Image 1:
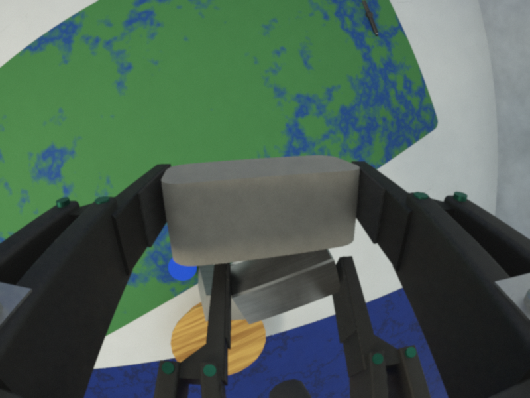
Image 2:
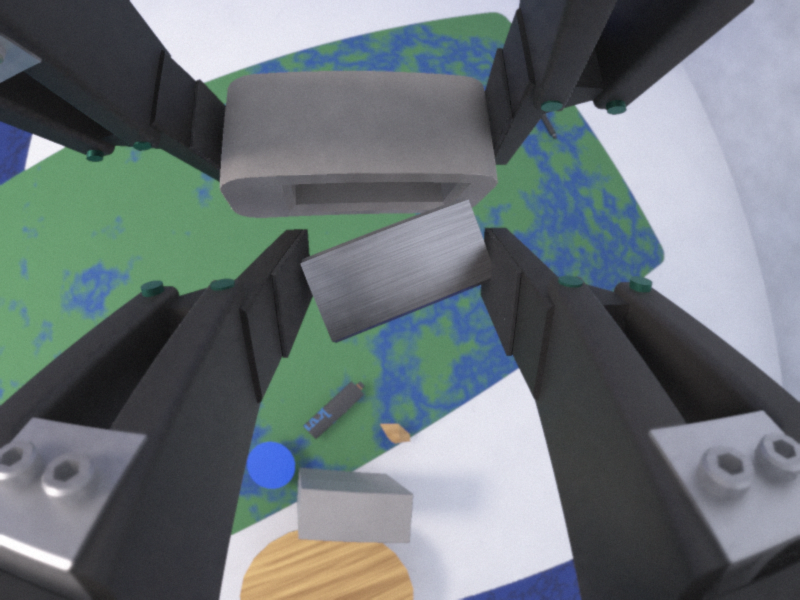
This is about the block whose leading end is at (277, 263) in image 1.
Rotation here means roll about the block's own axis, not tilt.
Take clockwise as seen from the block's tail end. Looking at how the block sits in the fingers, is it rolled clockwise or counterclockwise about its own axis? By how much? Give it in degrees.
clockwise, 7°
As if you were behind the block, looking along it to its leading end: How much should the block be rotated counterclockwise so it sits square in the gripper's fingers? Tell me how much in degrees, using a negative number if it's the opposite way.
7
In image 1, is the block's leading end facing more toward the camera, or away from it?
toward
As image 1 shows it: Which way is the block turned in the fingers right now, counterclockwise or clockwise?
counterclockwise
